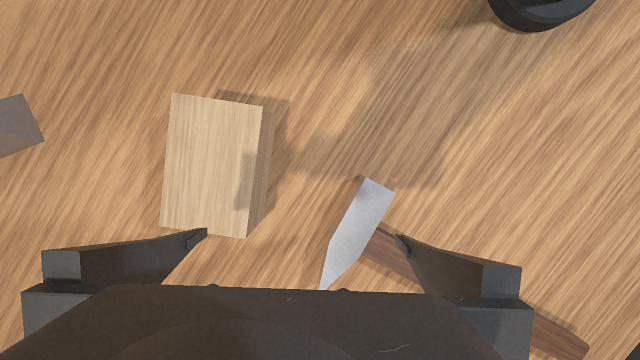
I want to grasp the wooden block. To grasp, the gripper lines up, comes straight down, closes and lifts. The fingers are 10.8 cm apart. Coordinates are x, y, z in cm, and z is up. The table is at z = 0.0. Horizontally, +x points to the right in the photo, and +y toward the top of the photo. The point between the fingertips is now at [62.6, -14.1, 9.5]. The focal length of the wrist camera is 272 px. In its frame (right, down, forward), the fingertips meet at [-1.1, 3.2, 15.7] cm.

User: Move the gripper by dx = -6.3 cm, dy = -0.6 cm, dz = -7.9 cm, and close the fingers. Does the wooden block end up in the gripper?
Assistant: Yes.

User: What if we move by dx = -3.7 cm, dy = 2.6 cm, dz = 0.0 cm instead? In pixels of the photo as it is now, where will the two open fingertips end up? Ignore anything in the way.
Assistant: [141, 187] and [331, 193]

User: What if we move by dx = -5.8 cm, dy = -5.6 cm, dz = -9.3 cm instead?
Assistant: [189, 261] and [304, 265]
